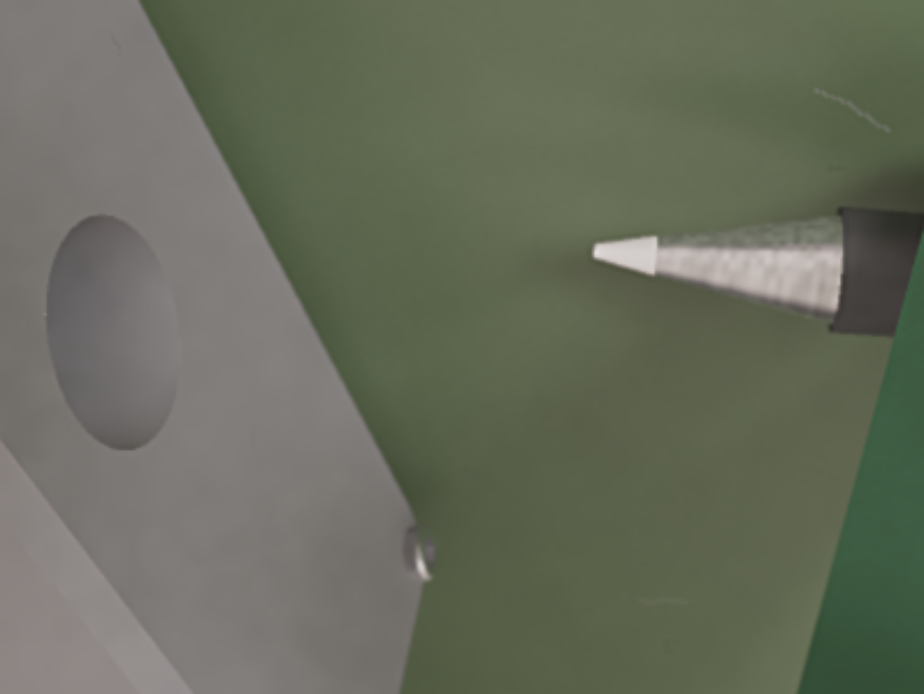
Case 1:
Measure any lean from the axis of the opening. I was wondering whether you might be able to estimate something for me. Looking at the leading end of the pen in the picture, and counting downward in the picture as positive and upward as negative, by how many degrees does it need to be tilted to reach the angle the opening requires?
+13°
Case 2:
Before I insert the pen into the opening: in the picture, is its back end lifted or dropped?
Dropped
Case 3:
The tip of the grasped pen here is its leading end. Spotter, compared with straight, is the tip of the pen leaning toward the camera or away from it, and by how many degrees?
Toward the camera, 11°
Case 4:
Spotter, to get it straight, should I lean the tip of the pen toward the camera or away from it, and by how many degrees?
Away from the camera, 11°
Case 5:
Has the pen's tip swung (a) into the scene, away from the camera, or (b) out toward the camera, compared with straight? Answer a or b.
b
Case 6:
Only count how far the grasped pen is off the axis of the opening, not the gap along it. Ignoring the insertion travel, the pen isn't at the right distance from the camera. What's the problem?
It's too far from the camera.
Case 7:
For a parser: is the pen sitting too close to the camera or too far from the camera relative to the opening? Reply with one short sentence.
It is too far from the camera.
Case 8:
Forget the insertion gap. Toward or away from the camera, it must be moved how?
Toward the camera
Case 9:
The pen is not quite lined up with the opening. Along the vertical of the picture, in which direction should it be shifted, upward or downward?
Downward
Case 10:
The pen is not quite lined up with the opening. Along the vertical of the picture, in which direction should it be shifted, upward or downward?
Downward
